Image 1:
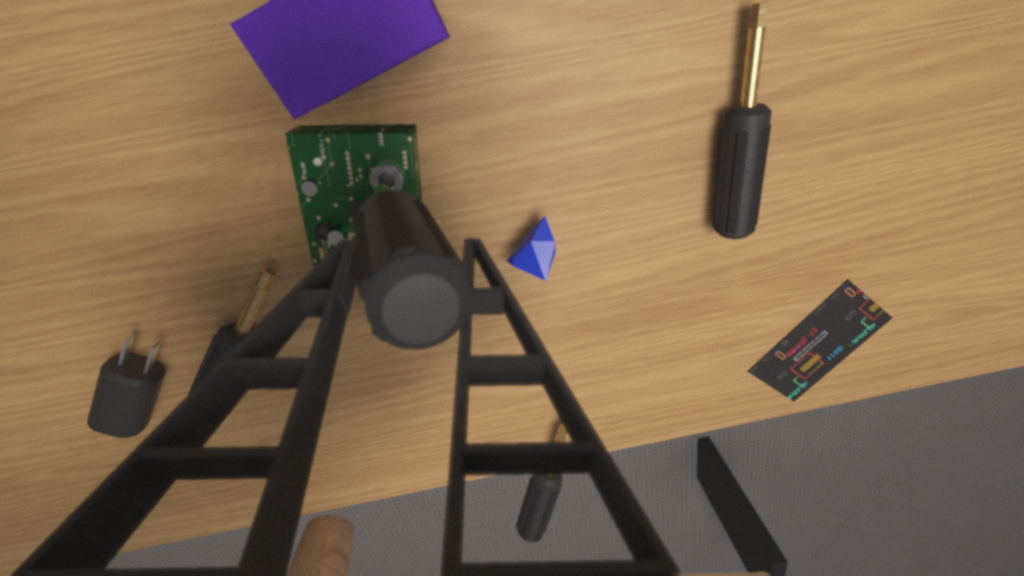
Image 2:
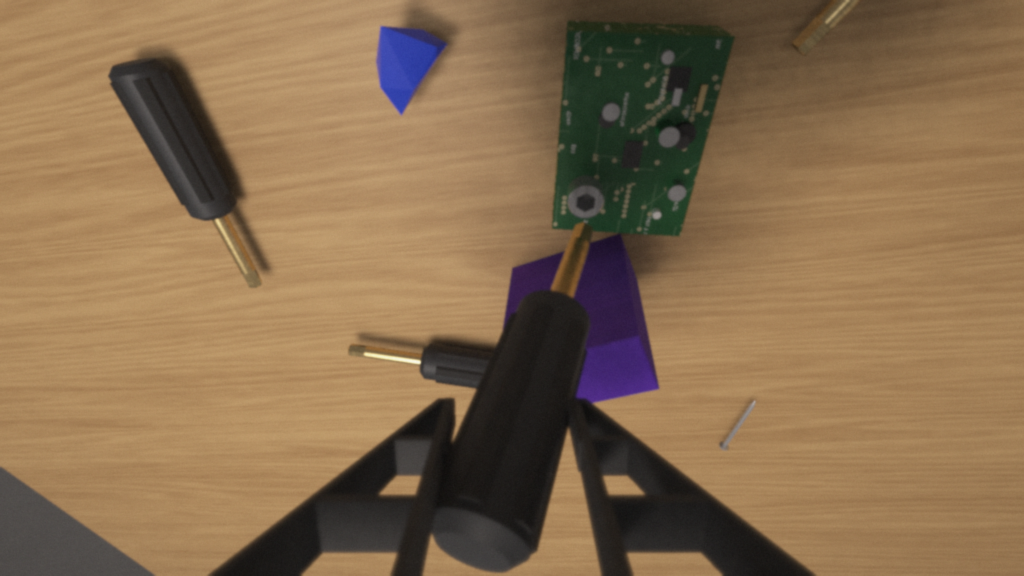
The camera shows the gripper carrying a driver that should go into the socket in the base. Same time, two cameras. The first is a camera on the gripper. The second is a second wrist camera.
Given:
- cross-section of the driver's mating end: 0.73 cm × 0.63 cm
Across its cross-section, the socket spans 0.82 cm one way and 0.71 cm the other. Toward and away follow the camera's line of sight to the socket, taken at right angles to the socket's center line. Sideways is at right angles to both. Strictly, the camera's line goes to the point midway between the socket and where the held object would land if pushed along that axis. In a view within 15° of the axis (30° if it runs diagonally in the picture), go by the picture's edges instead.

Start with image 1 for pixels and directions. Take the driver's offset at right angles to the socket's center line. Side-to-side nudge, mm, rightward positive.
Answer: -0.7 mm
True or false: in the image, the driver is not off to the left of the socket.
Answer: True
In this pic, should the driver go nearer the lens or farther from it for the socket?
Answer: Farther
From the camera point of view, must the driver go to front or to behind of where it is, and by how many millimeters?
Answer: To behind, 1.2 mm
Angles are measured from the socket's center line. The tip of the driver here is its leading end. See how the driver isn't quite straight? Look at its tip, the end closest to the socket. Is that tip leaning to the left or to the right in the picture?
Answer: Left
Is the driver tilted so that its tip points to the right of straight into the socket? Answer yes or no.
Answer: no
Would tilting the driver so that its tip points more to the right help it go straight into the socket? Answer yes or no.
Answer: yes
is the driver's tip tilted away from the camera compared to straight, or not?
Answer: yes
